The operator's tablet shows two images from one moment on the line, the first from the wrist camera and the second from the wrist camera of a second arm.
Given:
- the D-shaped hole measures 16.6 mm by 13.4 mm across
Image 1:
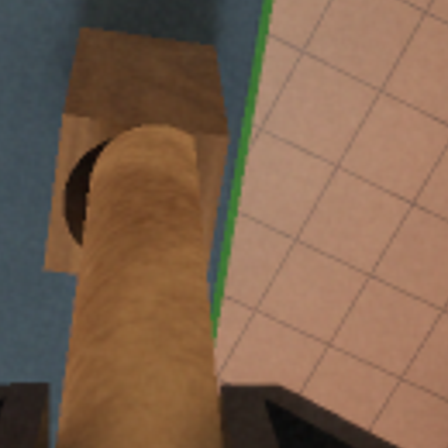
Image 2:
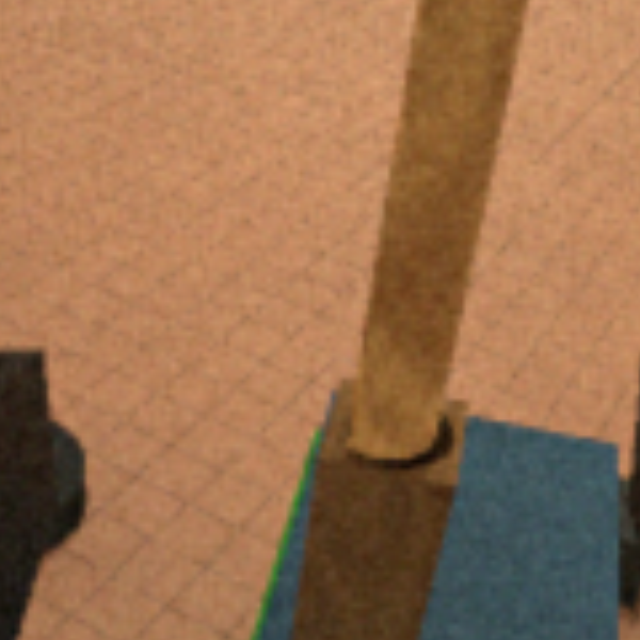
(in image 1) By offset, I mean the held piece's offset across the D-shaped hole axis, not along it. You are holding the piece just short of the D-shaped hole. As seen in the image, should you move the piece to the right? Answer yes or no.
No

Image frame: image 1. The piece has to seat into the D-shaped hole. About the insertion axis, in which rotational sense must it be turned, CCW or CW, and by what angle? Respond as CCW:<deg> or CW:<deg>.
CW:8

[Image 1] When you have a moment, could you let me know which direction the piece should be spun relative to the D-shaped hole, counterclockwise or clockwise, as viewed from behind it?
Clockwise

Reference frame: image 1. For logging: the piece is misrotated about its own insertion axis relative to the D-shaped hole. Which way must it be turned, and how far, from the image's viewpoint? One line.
clockwise 8 degrees

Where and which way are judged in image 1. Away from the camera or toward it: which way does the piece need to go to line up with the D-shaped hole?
away

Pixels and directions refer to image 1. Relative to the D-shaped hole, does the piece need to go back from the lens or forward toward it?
Back from the lens, 3.0 mm.

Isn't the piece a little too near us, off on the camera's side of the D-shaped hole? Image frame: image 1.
Yes
